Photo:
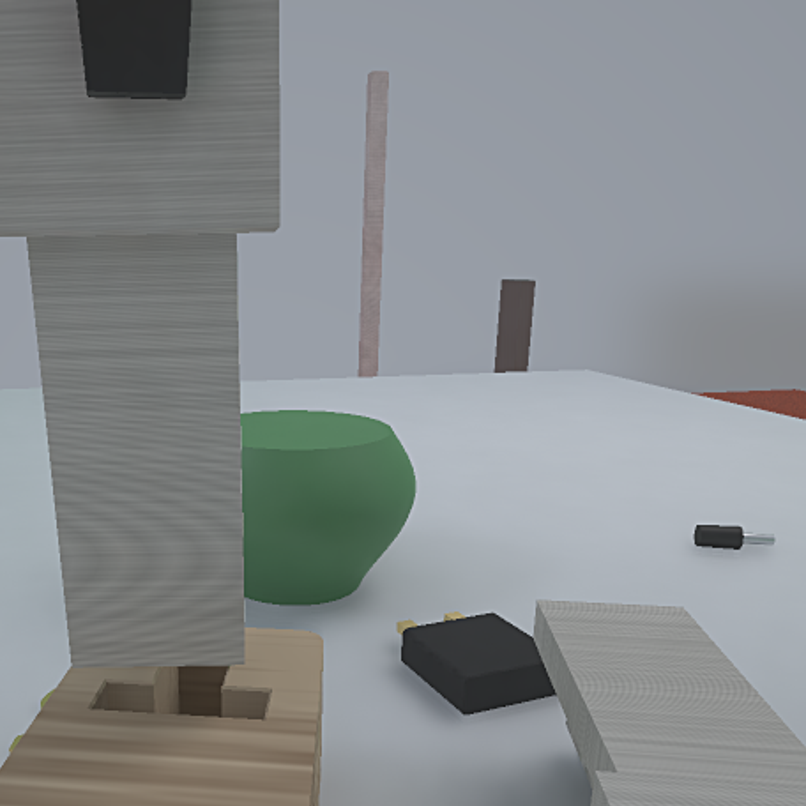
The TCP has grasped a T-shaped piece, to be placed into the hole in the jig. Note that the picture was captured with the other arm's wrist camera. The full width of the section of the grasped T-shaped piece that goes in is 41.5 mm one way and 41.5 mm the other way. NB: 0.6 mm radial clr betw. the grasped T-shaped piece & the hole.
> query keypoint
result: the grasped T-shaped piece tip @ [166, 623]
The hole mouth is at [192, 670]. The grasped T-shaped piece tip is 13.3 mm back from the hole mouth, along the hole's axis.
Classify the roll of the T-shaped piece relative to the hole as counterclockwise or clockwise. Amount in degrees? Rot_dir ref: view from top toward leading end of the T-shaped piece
7° counterclockwise
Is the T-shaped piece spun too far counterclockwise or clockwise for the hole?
Counterclockwise
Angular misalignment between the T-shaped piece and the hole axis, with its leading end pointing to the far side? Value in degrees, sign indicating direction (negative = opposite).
+4
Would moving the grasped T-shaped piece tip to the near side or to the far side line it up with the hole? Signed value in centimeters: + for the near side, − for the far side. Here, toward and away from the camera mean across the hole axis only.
+0.12
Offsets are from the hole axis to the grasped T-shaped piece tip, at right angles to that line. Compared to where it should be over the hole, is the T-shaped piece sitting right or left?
left
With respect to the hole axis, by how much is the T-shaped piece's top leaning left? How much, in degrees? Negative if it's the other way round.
+1
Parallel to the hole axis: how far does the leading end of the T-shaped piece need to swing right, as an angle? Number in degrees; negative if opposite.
-1
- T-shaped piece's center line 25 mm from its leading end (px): [161, 536]
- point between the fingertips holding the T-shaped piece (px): [129, 125]
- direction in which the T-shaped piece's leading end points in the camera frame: [0.02, 0.94, 0.35]
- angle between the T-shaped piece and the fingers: 4°
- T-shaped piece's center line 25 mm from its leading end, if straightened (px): [162, 533]
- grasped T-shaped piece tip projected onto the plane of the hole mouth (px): [167, 669]
